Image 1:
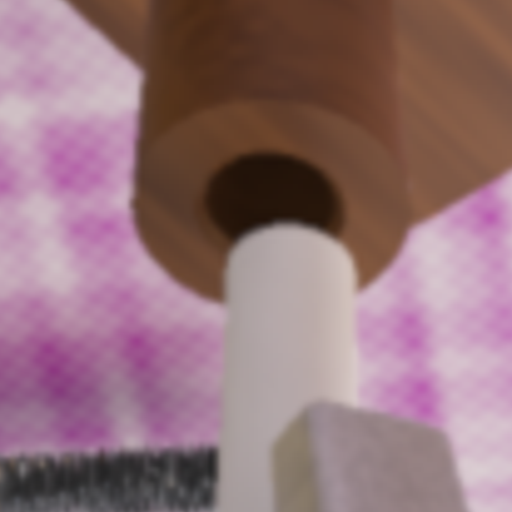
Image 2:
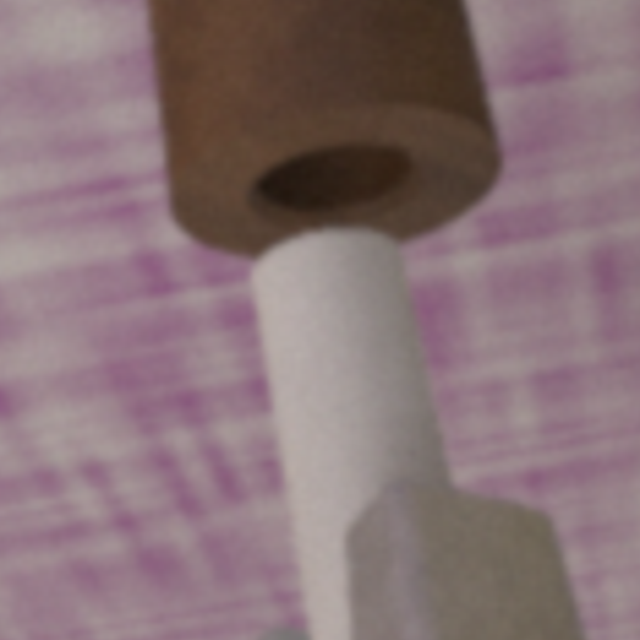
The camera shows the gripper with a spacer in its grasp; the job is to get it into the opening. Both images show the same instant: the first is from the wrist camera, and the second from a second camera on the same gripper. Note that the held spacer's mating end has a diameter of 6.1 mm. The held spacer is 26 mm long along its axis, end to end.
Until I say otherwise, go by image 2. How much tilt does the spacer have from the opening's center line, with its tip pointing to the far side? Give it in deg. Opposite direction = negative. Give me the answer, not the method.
3

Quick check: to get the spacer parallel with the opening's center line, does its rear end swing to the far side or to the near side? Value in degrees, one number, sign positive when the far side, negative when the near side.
3

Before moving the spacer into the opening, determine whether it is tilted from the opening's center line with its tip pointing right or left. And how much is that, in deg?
1° left

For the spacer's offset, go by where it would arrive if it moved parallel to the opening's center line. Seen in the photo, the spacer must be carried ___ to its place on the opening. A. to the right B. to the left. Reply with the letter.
A

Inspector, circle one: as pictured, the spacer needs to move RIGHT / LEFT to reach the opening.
Right

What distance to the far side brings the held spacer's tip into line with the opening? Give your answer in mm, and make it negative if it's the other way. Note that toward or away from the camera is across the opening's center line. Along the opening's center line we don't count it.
0.5
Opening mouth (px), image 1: (269, 210)
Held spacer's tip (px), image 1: (290, 272)
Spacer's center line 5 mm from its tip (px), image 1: (289, 362)
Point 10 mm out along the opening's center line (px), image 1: (270, 380)
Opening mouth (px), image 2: (336, 187)
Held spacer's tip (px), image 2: (327, 267)
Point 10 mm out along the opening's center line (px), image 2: (380, 437)
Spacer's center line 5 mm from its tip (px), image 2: (351, 391)
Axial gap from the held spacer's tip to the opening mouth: 3.5 mm
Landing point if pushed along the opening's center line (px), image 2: (313, 185)
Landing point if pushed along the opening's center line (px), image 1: (289, 217)
